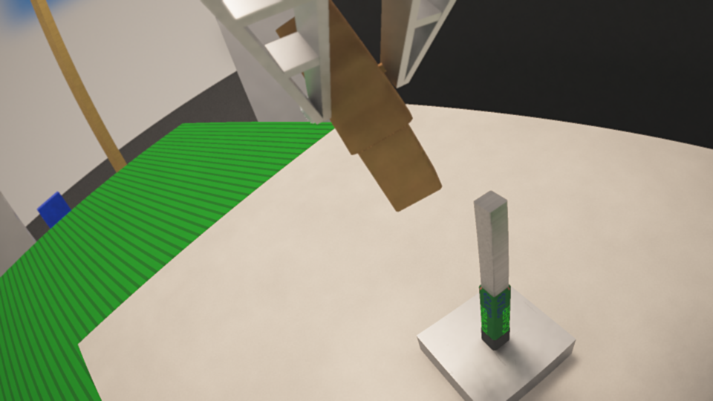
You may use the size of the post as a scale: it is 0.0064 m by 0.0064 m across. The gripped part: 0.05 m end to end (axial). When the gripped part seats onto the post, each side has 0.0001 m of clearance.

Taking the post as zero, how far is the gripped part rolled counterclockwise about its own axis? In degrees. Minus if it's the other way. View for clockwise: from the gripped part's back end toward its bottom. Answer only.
-25

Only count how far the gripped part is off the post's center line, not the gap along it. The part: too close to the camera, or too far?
Too far

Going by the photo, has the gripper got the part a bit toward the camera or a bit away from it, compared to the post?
A bit away from the camera, 2.8 mm.

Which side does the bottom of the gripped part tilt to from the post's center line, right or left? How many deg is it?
18 deg right

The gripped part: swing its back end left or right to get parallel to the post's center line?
Right

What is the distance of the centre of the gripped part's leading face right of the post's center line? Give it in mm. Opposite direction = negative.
-17.7

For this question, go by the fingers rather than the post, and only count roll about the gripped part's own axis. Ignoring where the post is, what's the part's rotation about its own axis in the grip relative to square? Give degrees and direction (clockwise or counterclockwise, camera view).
27° clockwise

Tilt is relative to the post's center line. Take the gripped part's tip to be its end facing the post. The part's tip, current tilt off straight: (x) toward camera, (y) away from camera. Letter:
x

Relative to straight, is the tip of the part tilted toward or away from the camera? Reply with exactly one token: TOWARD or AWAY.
TOWARD

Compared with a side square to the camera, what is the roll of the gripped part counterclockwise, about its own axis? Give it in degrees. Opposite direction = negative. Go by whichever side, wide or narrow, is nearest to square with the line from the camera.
-7

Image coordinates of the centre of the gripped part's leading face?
(416, 189)

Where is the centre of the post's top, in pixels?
(490, 201)

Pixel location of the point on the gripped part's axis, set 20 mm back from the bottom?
(375, 122)

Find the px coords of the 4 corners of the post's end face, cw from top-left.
(472, 201), (490, 189), (508, 200), (489, 212)

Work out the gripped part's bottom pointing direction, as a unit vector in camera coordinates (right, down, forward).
[0.53, 0.76, 0.37]

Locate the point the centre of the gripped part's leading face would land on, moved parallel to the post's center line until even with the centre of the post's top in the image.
(420, 204)

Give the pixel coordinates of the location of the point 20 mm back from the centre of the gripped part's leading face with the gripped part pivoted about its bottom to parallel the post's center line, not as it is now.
(399, 118)

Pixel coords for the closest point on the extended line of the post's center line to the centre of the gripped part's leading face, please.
(489, 185)
